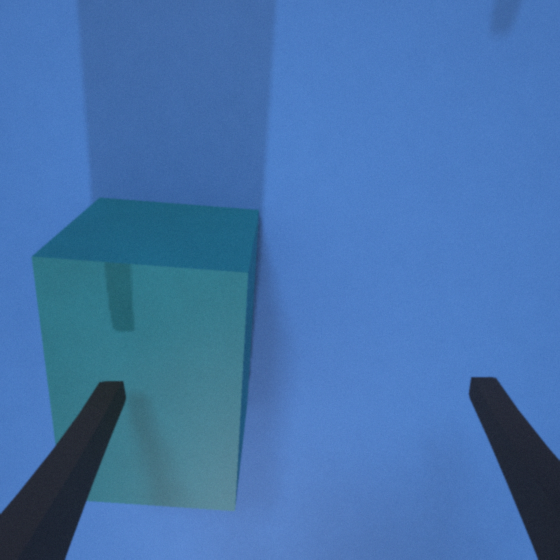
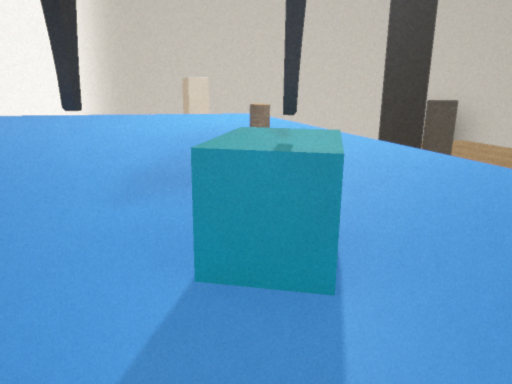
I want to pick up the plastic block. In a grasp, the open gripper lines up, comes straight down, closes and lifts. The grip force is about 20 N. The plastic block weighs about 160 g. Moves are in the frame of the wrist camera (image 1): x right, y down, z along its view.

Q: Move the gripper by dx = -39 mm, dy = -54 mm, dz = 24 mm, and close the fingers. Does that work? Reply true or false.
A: false

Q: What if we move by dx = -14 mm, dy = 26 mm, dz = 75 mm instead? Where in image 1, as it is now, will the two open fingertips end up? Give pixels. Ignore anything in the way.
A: [145, 418] and [359, 416]

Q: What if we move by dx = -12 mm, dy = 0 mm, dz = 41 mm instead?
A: [124, 362] and [382, 358]

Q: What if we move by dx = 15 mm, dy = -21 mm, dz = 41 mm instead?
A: [213, 293] and [472, 289]

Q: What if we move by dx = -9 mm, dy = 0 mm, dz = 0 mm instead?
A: [87, 389] and [432, 385]
